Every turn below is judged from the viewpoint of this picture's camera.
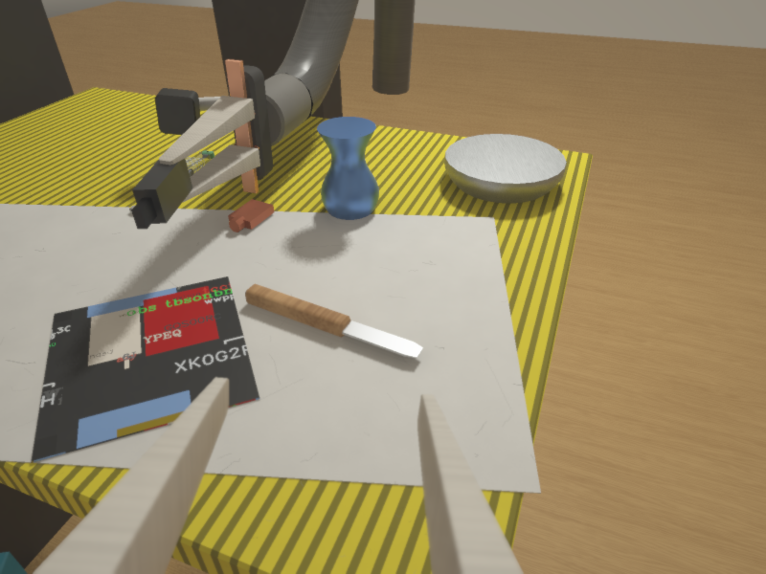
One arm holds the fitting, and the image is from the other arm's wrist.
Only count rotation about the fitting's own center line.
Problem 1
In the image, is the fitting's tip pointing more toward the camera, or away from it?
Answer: toward
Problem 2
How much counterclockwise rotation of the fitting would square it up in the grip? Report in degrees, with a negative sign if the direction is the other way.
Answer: -3.5
